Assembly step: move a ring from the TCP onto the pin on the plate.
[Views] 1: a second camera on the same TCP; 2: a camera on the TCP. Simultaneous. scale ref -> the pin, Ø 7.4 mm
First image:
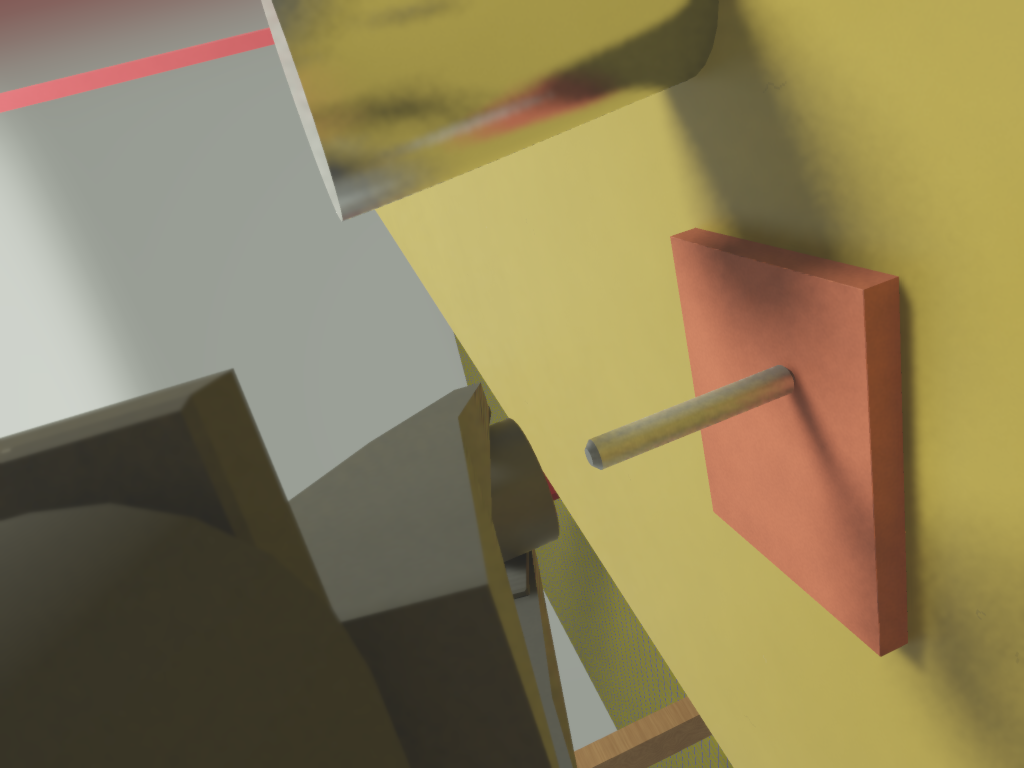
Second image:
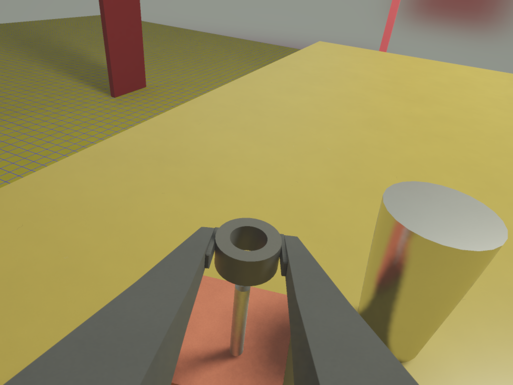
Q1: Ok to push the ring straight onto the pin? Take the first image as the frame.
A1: Yes. It's lined up and straight, so push it straight on.
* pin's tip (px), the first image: [588, 457]
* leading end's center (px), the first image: [532, 477]
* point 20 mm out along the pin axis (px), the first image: [506, 490]
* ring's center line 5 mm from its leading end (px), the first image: [511, 486]
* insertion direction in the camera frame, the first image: [0.92, -0.34, 0.19]
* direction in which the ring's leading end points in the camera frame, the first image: [0.92, -0.34, 0.20]
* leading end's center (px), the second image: [246, 262]
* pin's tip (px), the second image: [243, 283]
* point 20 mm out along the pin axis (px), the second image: [246, 251]
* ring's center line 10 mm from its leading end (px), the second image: [247, 245]
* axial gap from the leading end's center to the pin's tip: 13.7 mm
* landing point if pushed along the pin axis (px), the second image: [244, 284]
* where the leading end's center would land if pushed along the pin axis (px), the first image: [588, 455]
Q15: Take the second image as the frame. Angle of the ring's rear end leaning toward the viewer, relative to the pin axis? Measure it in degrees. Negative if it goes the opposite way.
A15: 0
